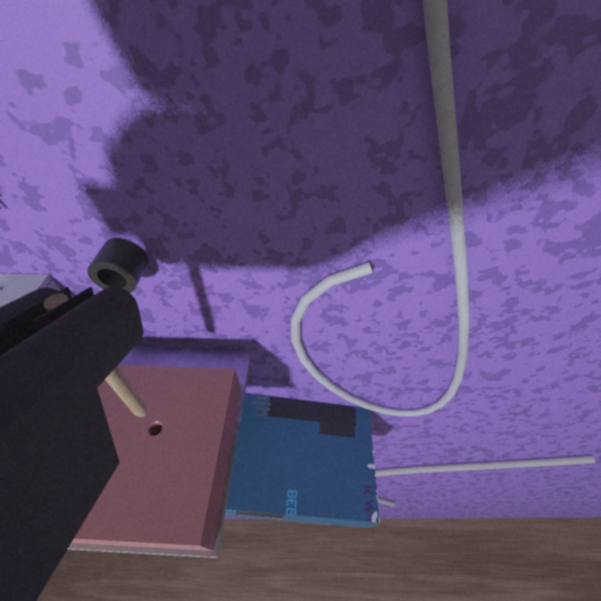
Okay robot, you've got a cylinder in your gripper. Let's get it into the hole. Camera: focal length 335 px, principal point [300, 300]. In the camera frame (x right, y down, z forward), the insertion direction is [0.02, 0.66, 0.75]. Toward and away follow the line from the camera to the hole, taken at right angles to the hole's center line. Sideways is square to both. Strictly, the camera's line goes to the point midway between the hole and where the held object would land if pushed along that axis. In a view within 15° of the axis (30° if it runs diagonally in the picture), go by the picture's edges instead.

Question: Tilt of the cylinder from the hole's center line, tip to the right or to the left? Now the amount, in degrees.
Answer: 2° left
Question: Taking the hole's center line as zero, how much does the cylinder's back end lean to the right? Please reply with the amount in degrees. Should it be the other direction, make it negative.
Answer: 2
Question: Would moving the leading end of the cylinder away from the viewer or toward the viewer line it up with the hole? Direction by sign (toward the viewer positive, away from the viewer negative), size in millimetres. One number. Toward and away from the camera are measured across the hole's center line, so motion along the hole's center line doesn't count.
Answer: -1
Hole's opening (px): [155, 428]
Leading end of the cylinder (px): [142, 412]
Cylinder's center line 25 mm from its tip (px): [119, 382]
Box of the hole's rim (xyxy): [149, 422, 161, 434]
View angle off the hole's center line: 30°
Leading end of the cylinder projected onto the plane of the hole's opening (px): [157, 428]
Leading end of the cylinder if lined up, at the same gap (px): [140, 412]
